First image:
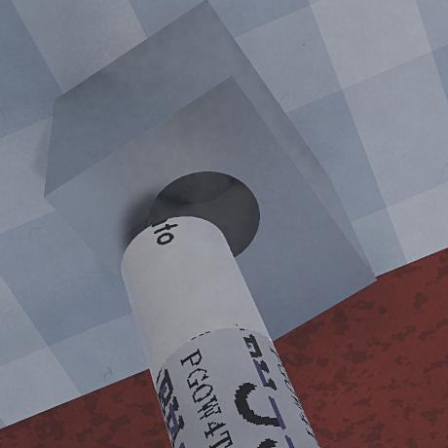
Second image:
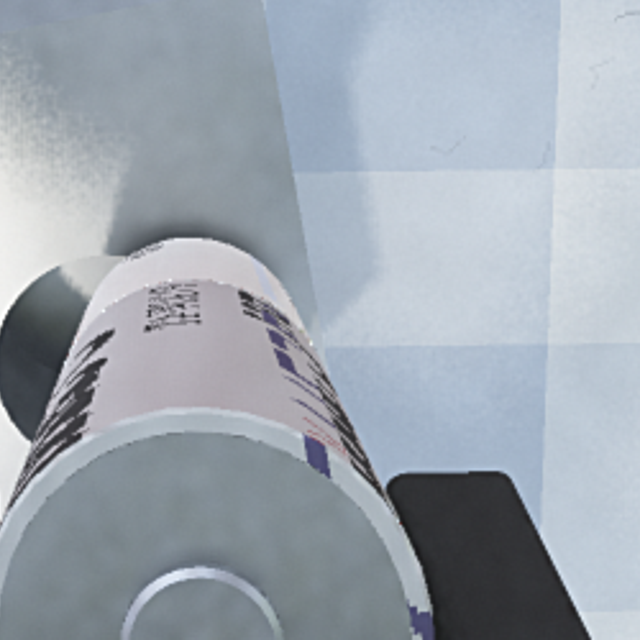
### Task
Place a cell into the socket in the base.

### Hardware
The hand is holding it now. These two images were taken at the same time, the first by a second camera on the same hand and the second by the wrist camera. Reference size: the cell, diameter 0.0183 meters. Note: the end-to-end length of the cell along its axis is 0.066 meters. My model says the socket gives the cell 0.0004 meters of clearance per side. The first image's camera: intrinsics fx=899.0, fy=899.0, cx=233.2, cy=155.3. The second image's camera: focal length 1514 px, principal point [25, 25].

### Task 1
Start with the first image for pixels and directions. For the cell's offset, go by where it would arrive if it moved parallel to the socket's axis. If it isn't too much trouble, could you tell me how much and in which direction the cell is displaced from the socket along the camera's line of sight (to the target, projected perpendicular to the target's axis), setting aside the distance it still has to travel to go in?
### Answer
4.3 mm away from the camera

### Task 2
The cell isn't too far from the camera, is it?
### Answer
Yes, it is.

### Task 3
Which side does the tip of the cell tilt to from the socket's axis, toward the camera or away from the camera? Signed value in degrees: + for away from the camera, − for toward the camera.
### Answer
-8

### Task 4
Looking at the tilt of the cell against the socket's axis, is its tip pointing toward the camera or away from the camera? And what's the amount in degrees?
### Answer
toward, 8 deg

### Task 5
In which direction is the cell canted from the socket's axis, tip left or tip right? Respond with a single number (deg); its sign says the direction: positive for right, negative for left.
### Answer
-9

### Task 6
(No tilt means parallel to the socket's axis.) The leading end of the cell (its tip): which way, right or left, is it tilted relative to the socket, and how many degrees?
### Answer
Left, 9°
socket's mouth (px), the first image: [204, 220]
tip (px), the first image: [174, 258]
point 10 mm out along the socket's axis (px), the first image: [210, 253]
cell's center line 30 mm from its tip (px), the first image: [225, 394]
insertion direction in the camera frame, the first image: [-0.13, -0.47, 0.88]
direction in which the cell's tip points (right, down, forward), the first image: [-0.29, -0.55, 0.78]
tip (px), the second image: [191, 348]
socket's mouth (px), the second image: [105, 363]
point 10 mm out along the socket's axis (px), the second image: [112, 409]
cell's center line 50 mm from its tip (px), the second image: [197, 528]
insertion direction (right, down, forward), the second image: [-0.01, -0.14, 0.99]
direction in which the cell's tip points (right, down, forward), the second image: [0.10, 0.03, 0.99]
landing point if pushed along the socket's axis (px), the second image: [186, 334]
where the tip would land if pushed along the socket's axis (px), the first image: [173, 247]

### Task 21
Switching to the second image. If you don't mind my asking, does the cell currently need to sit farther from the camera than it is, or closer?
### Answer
farther
